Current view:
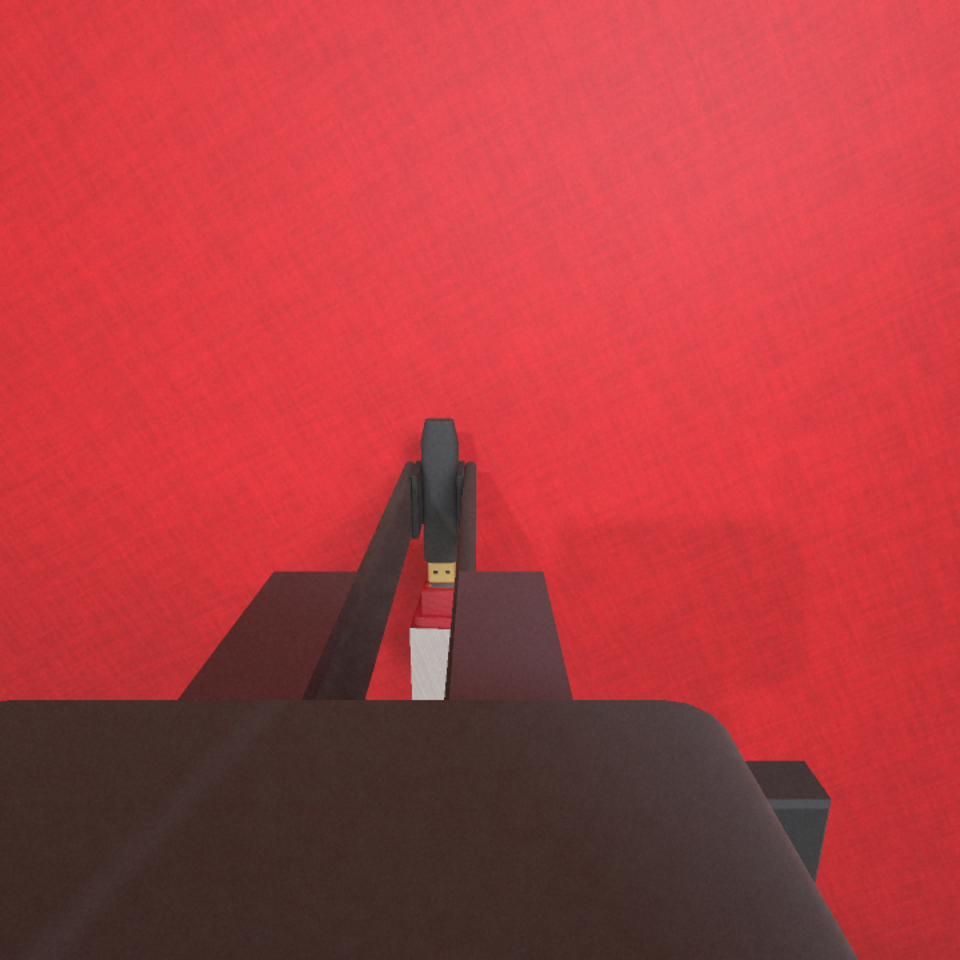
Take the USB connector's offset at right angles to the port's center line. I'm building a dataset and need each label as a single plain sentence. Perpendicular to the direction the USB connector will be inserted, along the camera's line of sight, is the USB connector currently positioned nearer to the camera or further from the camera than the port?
It is positioned nearer to the camera.
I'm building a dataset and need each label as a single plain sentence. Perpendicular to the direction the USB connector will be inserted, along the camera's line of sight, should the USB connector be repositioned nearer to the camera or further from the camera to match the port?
It should be repositioned further from the camera.
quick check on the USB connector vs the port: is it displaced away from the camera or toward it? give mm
toward the camera, 3.7 mm
